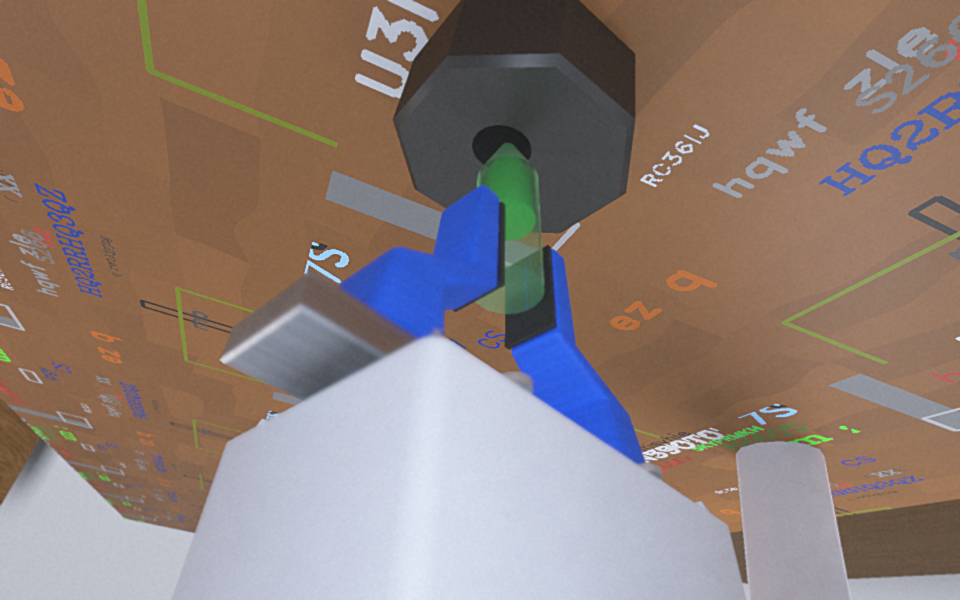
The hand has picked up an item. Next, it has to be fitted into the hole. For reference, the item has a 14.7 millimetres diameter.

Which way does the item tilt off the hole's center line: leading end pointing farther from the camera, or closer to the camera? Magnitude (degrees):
Farther, 9°
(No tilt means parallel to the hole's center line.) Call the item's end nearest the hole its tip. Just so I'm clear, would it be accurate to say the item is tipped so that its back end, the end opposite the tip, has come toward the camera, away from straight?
Yes
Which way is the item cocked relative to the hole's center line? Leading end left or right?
Left
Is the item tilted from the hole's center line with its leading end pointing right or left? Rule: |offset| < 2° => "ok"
Left
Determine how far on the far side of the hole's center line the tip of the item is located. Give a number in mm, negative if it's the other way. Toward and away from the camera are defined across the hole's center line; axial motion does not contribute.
-2
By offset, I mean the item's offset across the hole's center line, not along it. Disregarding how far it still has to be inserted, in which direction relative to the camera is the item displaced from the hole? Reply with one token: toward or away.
toward
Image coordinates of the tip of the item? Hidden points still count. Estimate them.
(507,149)
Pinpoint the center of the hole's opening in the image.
(501,149)
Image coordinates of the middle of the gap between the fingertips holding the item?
(505,237)
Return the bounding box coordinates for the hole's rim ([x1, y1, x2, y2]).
[472, 125, 531, 171]
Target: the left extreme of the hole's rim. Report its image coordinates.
(472,143)
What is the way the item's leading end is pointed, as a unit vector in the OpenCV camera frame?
[0.03, -0.76, 0.65]
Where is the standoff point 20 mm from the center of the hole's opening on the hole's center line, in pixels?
(490,206)
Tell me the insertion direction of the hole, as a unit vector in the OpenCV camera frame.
[0.15, -0.83, 0.54]
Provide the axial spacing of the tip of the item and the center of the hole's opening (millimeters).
1 mm
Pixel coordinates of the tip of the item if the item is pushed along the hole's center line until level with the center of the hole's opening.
(508,145)
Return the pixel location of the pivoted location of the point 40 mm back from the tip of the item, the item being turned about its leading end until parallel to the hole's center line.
(485,276)
